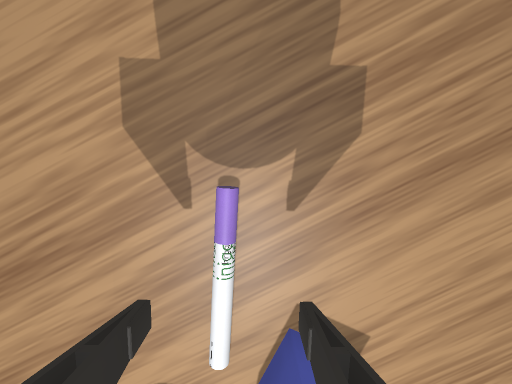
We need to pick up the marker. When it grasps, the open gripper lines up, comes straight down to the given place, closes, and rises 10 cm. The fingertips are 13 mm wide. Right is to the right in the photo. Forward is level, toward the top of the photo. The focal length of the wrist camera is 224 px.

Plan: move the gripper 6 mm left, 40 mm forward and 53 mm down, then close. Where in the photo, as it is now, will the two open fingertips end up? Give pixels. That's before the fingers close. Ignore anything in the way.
(174, 201) and (274, 203)

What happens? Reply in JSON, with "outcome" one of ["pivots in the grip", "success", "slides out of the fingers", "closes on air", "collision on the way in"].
{"outcome": "closes on air"}

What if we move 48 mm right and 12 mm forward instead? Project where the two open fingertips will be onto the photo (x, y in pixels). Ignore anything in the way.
(262, 285) and (409, 287)

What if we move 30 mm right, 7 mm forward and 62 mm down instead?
(232, 244) and (322, 246)

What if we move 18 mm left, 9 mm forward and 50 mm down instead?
(157, 248) and (256, 249)

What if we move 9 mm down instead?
(160, 300) and (294, 301)

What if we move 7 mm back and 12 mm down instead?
(163, 310) and (293, 312)

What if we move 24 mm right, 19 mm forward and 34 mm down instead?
(217, 242) and (328, 244)

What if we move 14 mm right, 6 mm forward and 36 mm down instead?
(201, 262) and (310, 263)
